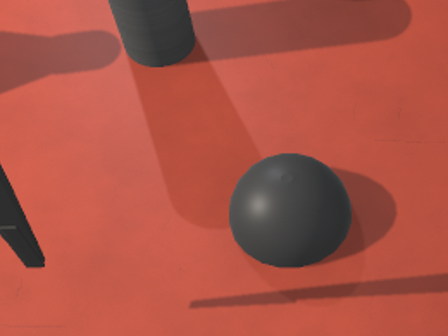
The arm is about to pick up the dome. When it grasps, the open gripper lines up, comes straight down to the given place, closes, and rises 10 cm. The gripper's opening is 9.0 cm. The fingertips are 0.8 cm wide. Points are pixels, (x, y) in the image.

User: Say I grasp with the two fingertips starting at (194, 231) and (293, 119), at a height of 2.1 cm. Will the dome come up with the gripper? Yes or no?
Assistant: No
